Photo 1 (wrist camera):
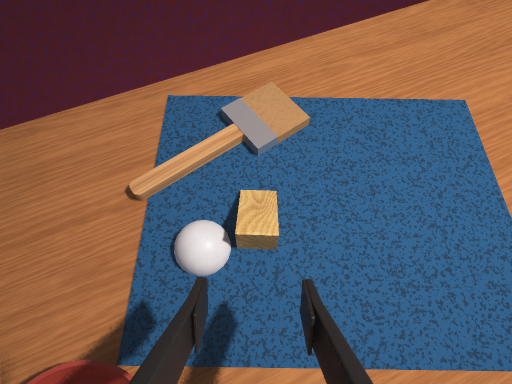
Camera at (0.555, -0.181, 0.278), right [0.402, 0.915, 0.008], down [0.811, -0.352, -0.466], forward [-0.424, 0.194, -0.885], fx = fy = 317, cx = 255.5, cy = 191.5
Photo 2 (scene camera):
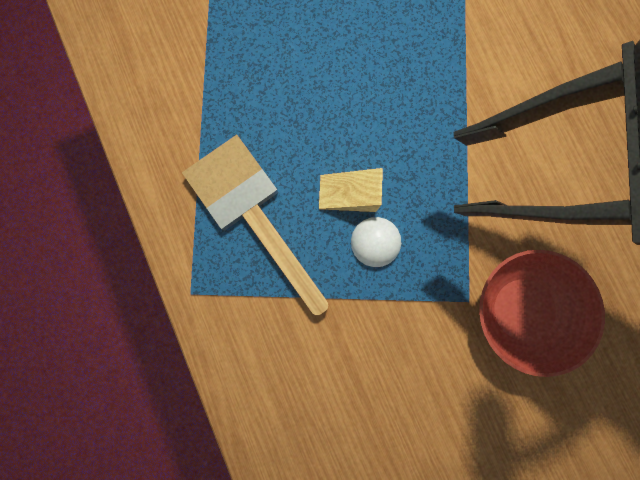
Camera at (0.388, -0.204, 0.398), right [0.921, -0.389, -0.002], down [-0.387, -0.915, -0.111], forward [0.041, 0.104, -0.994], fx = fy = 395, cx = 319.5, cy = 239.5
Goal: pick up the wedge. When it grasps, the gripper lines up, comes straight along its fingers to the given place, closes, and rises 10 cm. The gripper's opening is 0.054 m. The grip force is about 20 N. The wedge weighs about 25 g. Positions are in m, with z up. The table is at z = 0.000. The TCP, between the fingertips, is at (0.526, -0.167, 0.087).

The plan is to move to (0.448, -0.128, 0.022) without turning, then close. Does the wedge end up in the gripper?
Yes

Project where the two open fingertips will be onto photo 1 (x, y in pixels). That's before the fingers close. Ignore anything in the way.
(229, 206) and (289, 207)

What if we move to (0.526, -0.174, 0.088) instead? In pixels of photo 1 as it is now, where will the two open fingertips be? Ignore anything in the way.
(195, 299) and (289, 301)

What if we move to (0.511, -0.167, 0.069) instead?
(203, 277) and (286, 279)
